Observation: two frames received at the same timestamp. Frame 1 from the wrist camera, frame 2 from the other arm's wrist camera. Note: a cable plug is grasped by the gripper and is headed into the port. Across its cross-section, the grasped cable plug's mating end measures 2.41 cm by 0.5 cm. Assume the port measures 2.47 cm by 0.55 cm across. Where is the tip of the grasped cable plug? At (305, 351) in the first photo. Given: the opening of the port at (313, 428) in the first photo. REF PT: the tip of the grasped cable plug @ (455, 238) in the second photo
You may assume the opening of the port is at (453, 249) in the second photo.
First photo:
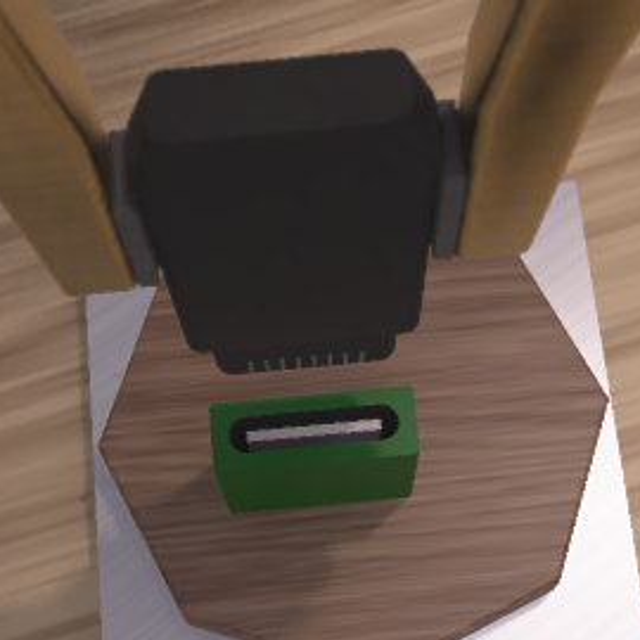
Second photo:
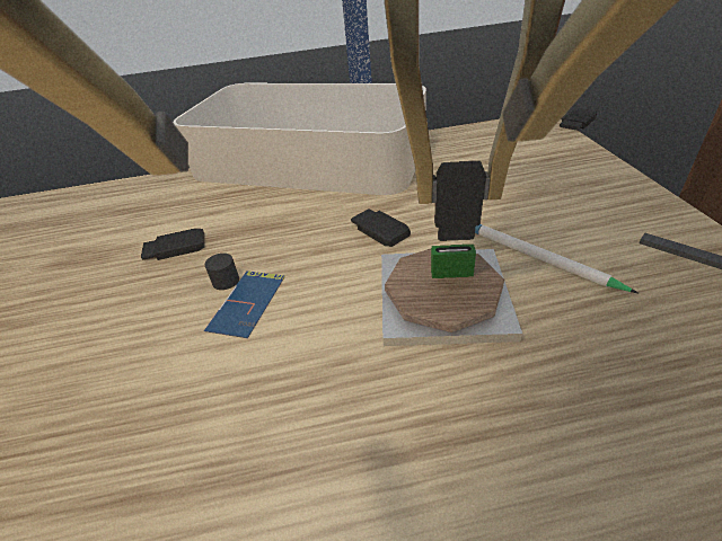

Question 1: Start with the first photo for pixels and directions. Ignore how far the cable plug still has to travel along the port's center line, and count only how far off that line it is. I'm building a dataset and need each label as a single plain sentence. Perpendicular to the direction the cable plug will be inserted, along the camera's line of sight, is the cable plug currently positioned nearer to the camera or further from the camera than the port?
It is positioned further from the camera.
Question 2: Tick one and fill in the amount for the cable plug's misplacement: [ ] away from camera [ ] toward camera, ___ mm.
Away from camera, 6 mm
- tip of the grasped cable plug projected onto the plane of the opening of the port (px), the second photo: (454, 254)
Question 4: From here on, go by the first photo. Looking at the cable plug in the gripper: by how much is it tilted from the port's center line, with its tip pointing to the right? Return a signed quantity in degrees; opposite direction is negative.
0
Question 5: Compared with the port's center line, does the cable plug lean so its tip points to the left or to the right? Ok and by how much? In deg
0°
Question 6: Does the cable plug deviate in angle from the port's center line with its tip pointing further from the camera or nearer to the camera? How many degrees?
0°
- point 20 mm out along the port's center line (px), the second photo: (454, 225)
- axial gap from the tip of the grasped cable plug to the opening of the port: 14 mm
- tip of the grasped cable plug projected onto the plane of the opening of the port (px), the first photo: (308, 390)
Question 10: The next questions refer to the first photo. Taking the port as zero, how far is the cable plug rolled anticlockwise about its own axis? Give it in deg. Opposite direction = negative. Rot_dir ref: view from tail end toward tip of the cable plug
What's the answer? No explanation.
0
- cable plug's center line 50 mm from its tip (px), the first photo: (281, 120)
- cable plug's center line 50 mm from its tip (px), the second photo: (461, 169)
